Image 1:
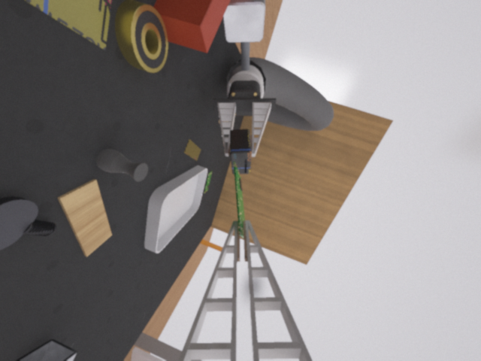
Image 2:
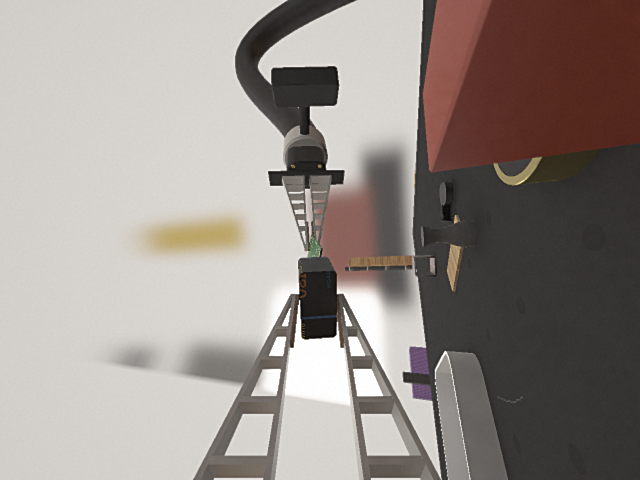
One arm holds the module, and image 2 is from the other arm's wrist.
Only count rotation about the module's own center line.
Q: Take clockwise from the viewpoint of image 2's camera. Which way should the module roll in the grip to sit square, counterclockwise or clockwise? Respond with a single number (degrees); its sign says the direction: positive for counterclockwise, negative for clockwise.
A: 11
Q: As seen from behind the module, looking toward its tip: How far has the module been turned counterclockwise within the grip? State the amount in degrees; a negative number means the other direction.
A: 11
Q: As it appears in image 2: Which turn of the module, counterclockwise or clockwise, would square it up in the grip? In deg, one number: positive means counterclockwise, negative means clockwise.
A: 11
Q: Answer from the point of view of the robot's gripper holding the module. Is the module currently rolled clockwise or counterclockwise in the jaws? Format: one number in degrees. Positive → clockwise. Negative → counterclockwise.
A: -11
